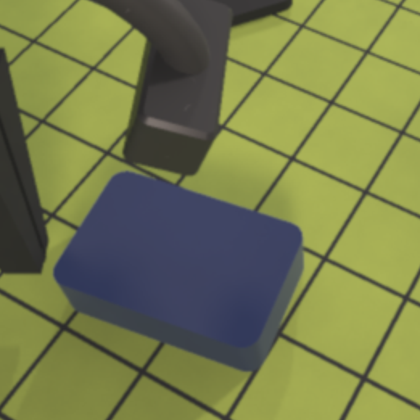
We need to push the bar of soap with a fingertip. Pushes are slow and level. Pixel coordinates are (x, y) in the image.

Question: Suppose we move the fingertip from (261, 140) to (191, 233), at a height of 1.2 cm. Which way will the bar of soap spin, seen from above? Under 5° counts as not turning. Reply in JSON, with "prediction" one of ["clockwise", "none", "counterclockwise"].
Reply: {"prediction": "counterclockwise"}

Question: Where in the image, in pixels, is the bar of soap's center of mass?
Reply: (185, 267)
